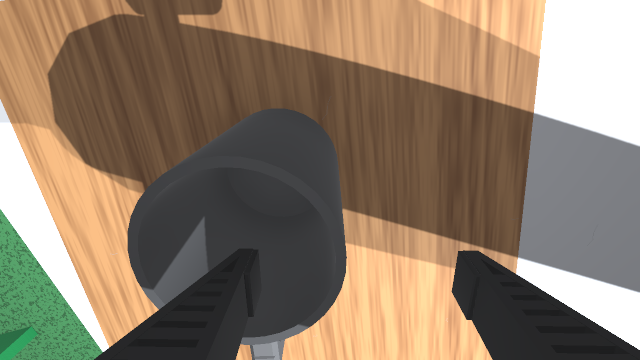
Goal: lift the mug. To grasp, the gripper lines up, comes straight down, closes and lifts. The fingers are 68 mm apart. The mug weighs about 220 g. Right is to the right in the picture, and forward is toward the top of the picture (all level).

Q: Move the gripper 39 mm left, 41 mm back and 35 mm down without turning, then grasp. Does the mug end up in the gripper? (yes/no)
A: yes

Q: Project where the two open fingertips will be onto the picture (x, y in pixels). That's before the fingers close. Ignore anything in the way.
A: (202, 296) and (338, 297)
